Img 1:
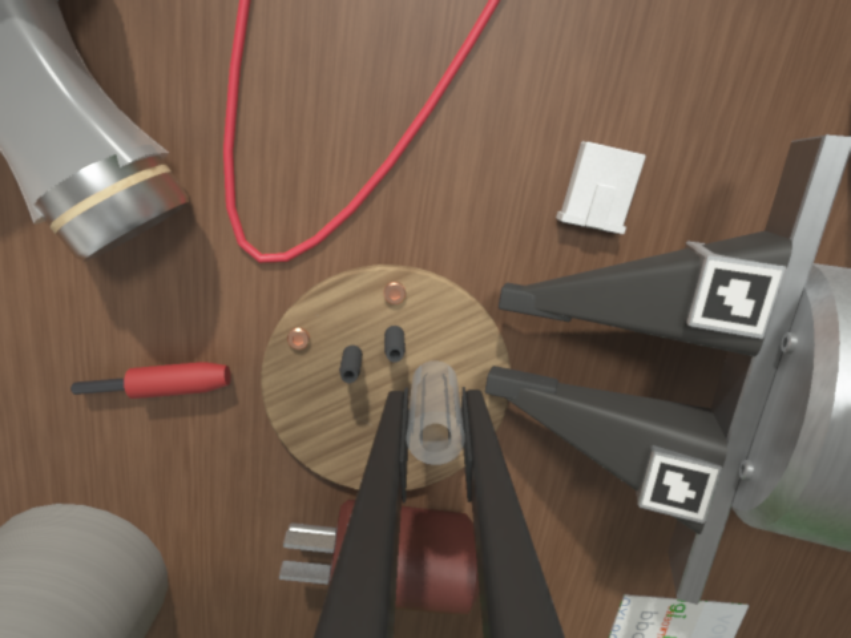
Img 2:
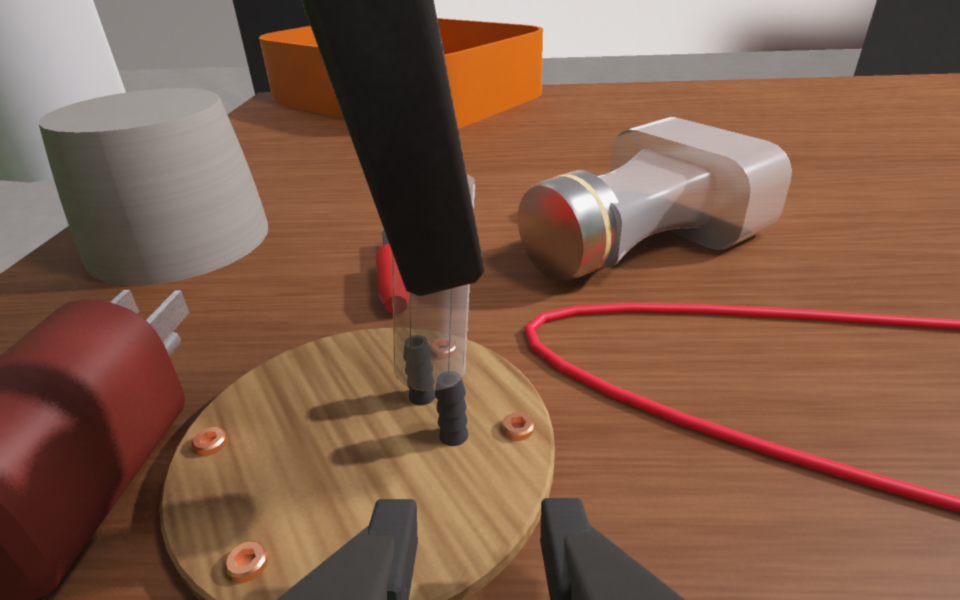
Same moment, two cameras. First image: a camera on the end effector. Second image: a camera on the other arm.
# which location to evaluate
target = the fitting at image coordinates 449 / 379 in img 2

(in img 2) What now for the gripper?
Tilt the held tube's tail end 6 deg left and 4 deg closer to the camera, pivoting on its leading end. Shift the held tube 3 mm right and 10 mm farther from the camera. Then guide it straight on.
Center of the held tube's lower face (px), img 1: [434, 381]
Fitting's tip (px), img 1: [394, 354]
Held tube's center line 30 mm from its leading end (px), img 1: [435, 431]
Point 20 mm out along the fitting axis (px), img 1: [395, 385]
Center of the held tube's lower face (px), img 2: [429, 370]
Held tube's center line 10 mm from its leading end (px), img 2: [430, 319]
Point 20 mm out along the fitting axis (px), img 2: [442, 293]
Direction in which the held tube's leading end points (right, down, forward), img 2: [-0.06, 0.88, 0.47]
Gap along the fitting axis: 11 mm
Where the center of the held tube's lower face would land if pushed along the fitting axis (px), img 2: [434, 418]
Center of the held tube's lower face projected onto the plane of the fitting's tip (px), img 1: [431, 364]
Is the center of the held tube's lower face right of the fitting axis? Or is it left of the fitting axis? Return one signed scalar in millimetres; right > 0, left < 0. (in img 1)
+10
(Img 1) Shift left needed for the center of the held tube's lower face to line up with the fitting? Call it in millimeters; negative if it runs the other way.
+10
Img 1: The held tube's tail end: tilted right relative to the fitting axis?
No
